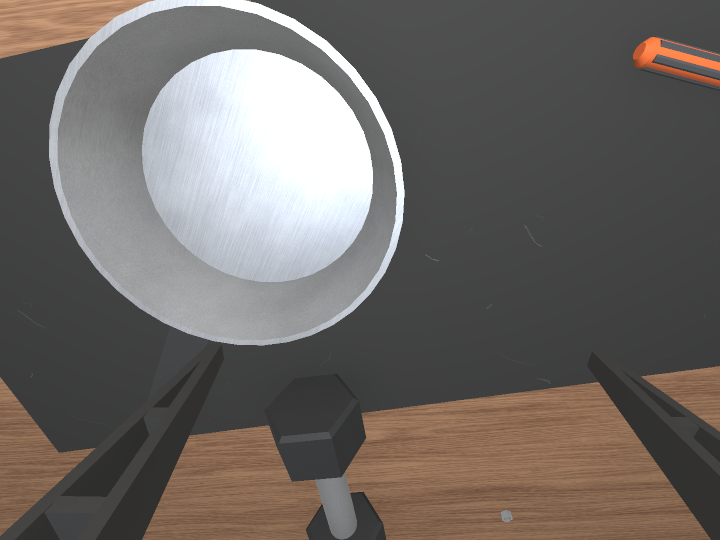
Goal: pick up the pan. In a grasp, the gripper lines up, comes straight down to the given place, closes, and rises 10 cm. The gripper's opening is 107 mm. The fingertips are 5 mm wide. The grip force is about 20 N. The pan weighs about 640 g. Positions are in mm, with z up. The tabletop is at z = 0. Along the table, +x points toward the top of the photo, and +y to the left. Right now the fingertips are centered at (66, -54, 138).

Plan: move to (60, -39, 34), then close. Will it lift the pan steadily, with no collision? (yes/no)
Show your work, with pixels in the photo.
Open fingertips: (262, 242) and (455, 245)
Their height above the table: 34 mm
Way in: clear.
The fingers overlap it by 21 mm from their tips.
Width at the pads: 11 mm
Once gripped, the pads press on it about 25° from head-on.
Weight: about 640 g
Center of mass: (249, 196), 78 mm horizontally from the middle of where it's gripped
That's more twist than the pads can resist.
Answer: no
